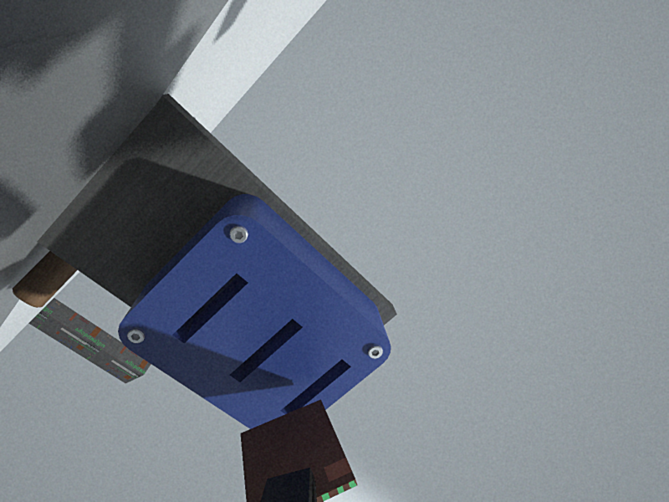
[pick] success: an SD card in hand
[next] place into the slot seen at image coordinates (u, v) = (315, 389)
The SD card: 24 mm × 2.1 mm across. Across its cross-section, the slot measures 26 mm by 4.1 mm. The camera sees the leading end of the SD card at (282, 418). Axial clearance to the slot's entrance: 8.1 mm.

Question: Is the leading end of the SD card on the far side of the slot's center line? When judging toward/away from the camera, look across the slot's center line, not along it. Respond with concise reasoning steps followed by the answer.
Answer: Leading end at (282, 418), slot at (315, 389)
Gap along the axis ≈ 8.1 mm
Pushed straight in, it lands at (282, 398)
Its miss has a component of 7.4 px to the far side
Scale that way ≈ 2.61 px/mm
Offset = 7.4 / 2.61 = 2.8 mm
So: Yes
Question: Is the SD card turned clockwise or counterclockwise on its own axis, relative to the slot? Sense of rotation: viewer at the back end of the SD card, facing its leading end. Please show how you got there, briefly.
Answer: Across its leading end, its midline runs from (241, 435) to (321, 401)
Matched to the slot, that would run from (253, 450) to (311, 387)
So it's rolled about 29° clockwise
So: Clockwise
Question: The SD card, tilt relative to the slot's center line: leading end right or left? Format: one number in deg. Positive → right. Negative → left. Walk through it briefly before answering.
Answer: Leading end at (282, 418)
20 mm back along its center line: (294, 467)
If it were straight, that would be at (280, 481)
The difference has a component of 14.4 px right
At about 4.21 px/mm, that's 14.4 / 4.21 = 3.4 mm
Its back end leans asin(3.4 / 20) = 10° that way, so its leading end points left
So: -10
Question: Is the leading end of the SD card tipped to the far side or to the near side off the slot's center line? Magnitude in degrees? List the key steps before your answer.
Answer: If it were straight, the SD card would be seen about 45° from end-on
It's seen about 35° from end-on
Its back end leans 45 - 35 = 10° to the near side, so its leading end points to the far side
So: Far side, 10°
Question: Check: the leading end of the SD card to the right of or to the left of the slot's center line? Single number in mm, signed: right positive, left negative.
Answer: -9.8
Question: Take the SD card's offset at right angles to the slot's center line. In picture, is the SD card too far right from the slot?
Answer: No
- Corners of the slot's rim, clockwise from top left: (280, 410), (341, 359), (351, 366), (289, 417)
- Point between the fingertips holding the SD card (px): (296, 490)
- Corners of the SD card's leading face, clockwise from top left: (240, 432), (320, 398), (322, 404), (242, 438)
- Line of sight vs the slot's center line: 41°
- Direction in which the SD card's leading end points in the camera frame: [-0.27, -0.21, 0.94]
